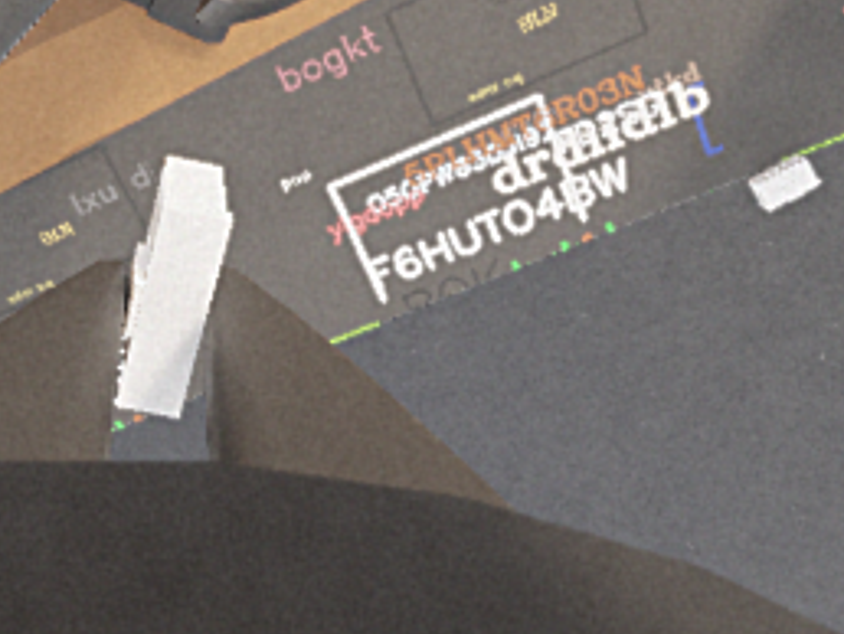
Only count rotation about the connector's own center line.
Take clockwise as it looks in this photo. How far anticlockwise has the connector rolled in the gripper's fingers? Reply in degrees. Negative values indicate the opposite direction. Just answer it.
-9
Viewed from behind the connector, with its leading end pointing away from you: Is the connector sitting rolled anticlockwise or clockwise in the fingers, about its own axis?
Clockwise
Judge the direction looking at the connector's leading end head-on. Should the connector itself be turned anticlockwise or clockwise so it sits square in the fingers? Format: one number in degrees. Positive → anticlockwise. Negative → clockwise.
-9
